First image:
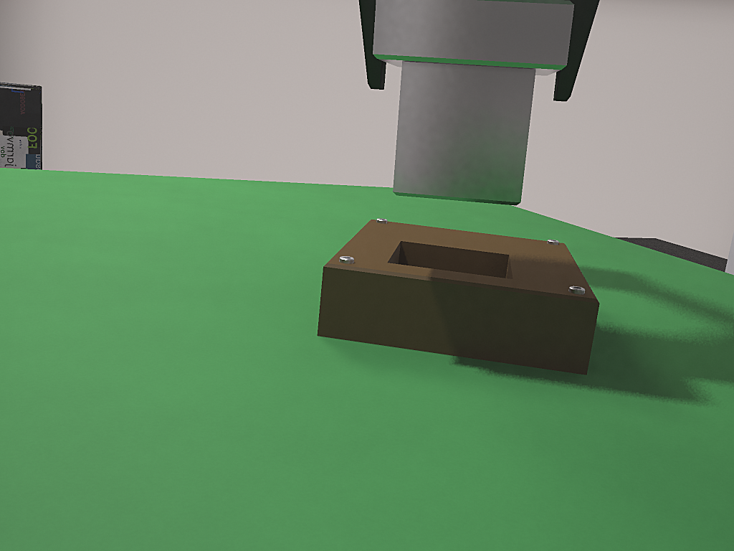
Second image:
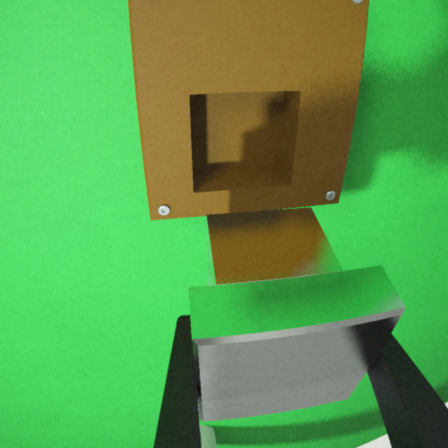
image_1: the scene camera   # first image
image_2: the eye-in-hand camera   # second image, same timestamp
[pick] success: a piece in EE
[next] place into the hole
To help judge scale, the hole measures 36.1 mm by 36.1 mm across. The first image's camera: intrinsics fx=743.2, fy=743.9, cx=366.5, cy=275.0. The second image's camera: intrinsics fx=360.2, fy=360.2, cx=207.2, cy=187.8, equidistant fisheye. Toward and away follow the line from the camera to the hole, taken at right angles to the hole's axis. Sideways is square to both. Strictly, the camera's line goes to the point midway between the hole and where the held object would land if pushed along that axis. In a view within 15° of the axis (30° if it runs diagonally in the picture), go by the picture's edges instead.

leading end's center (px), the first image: (458, 193)
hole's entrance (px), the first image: (452, 258)
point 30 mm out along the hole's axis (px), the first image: (464, 161)
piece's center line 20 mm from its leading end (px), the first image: (465, 117)
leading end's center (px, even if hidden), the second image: (256, 248)
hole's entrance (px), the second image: (245, 143)
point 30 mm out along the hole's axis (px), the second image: (268, 192)
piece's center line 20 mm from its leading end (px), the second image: (269, 295)
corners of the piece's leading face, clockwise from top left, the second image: (209, 214), (306, 207), (293, 275), (210, 283)
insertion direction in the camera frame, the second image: [-0.12, -0.54, 0.83]
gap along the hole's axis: 23 mm
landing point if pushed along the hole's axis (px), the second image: (242, 206)
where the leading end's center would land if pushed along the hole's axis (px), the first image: (447, 276)
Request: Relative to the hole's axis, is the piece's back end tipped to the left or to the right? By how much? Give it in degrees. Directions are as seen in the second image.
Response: 2.0 degrees left
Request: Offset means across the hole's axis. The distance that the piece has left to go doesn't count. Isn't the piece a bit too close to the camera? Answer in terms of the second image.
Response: No
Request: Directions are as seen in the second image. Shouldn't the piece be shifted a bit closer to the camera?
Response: Yes
